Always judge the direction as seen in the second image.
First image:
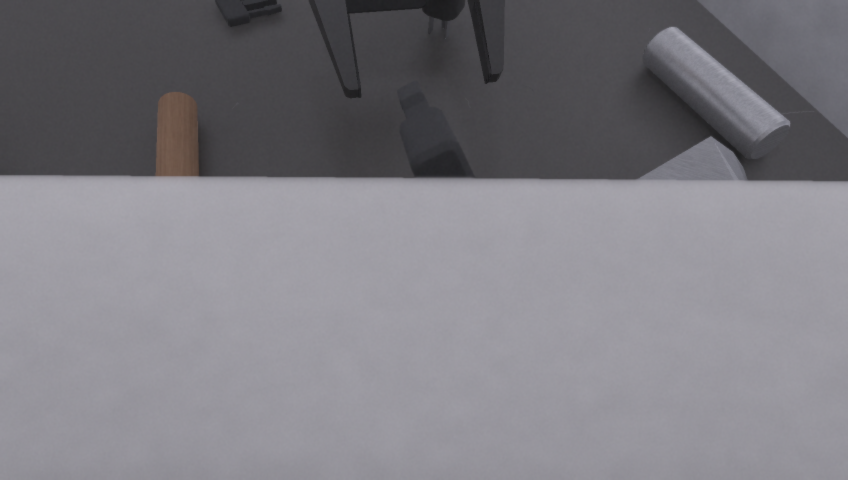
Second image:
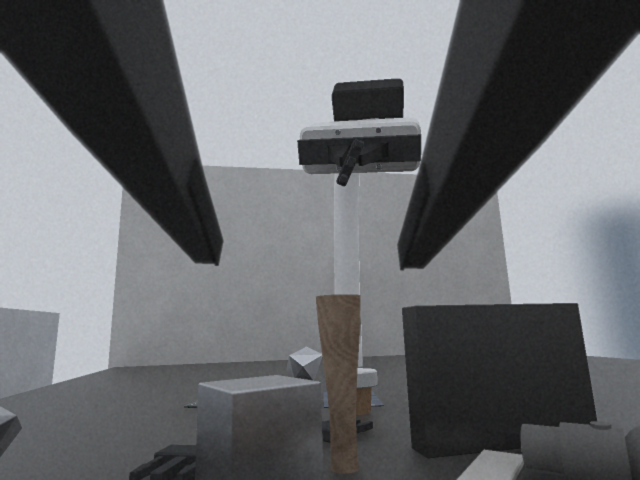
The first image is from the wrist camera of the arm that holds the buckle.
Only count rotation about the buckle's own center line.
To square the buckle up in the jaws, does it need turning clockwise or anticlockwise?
Anticlockwise
